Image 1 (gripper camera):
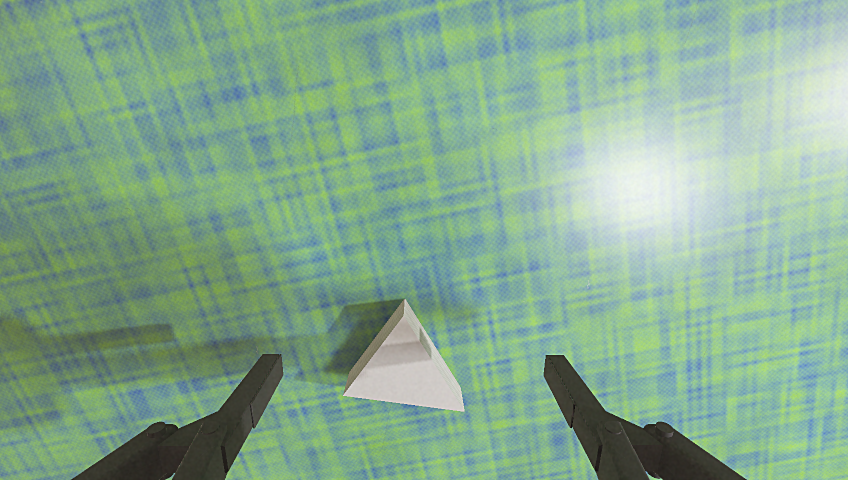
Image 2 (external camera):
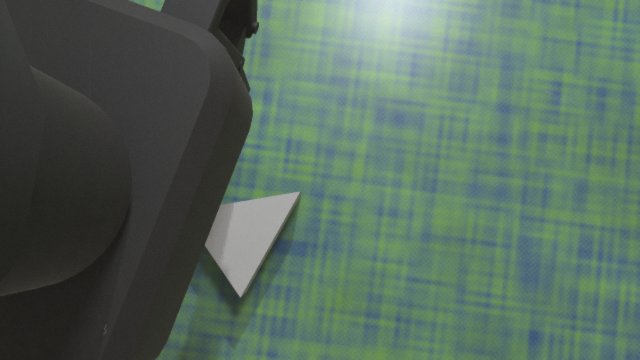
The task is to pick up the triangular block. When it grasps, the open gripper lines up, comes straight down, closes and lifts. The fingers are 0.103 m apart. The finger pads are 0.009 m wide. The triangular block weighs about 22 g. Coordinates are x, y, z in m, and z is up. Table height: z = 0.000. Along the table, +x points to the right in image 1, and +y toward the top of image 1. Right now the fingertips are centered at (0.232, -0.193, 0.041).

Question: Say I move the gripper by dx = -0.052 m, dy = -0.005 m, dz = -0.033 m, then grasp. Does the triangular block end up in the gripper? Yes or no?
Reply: No
